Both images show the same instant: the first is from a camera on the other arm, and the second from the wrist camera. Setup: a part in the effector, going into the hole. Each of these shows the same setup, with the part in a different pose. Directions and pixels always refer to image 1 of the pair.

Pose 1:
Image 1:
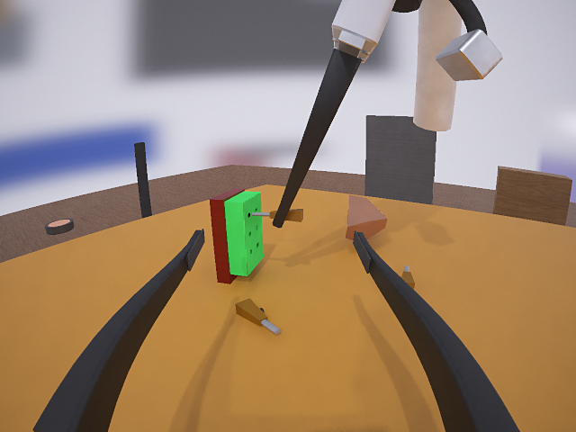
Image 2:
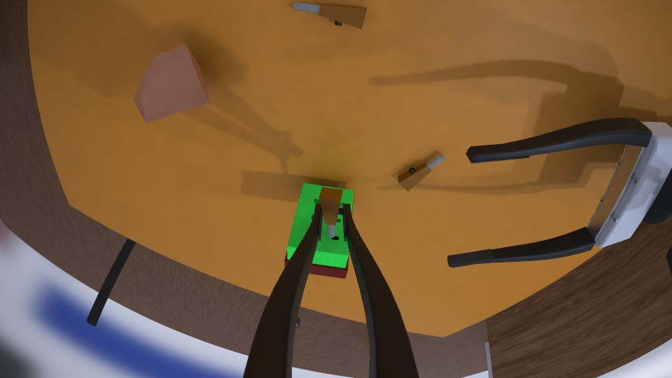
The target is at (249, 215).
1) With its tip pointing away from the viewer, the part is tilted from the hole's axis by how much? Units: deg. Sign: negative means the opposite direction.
-5

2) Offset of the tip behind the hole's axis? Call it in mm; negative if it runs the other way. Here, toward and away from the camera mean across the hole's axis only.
2.6

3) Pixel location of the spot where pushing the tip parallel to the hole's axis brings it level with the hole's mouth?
(250, 214)

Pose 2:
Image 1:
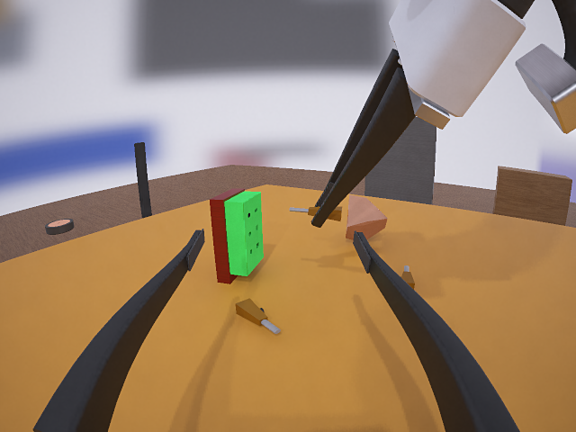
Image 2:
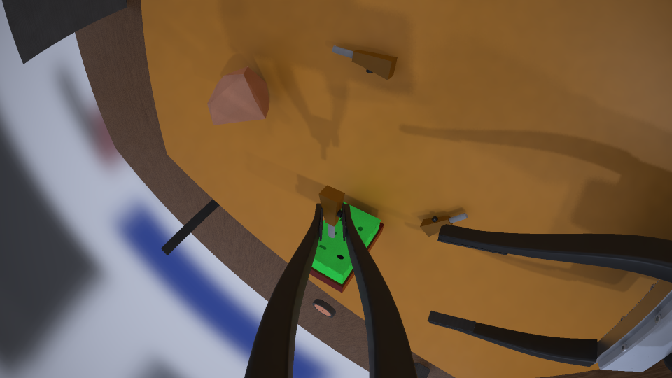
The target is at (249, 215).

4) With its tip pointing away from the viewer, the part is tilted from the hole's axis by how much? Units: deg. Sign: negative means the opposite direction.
-3

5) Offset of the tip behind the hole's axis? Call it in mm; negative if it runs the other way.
3.2

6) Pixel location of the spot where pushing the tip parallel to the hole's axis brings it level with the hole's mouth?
(251, 207)

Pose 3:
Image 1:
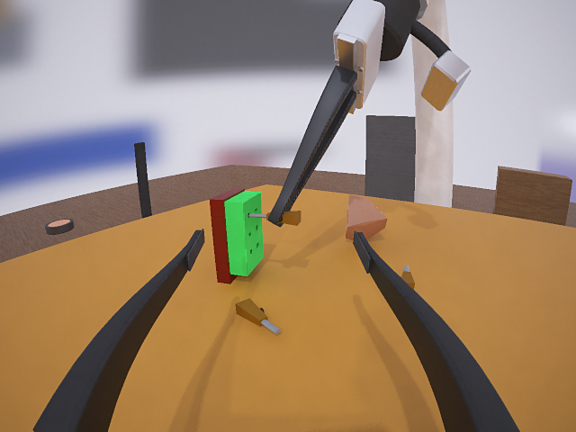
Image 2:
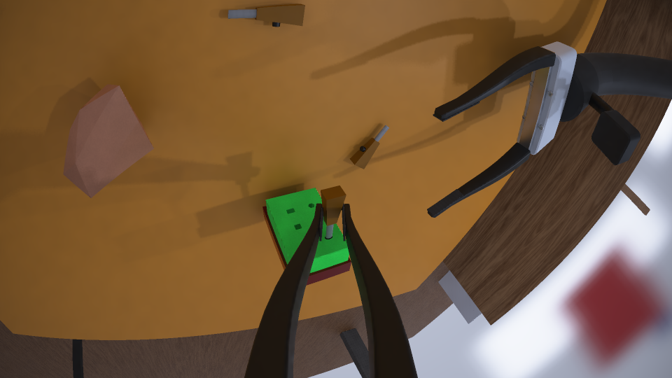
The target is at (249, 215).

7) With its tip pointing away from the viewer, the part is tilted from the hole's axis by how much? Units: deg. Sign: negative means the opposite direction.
0

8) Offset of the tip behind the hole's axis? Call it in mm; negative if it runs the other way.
-0.1

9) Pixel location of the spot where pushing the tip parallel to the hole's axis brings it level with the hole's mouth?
(249, 215)

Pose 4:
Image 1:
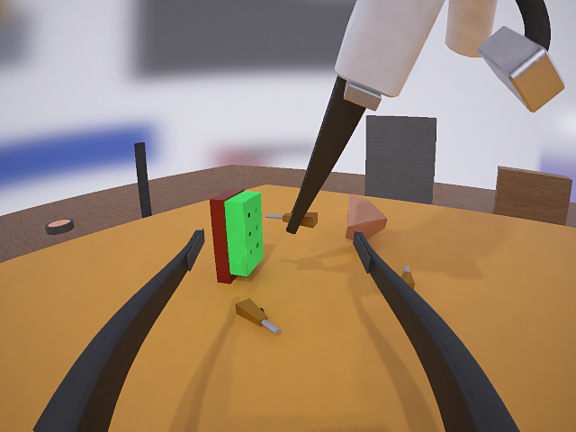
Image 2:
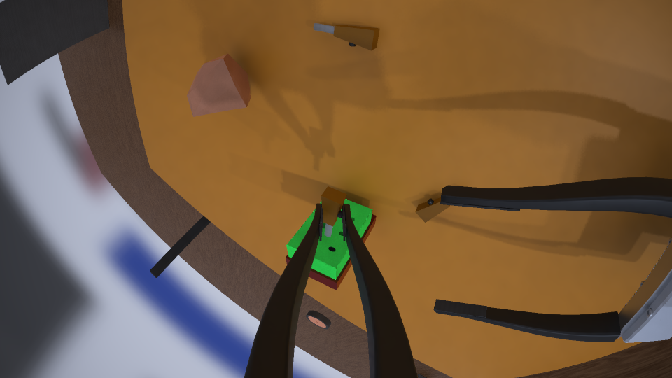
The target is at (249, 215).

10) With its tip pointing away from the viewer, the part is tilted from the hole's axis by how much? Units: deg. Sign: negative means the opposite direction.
6

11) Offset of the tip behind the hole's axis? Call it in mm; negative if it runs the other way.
3.5

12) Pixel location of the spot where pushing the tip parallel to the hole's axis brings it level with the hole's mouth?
(250, 214)
